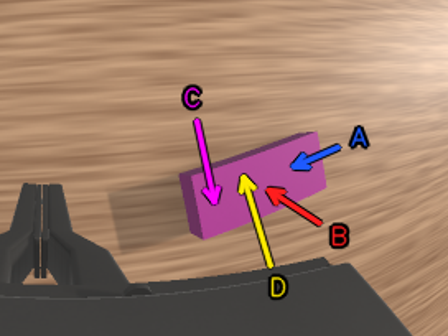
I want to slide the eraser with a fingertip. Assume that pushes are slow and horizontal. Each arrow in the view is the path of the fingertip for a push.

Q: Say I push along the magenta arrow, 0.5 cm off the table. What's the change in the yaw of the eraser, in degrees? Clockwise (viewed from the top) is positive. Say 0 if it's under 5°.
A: -39
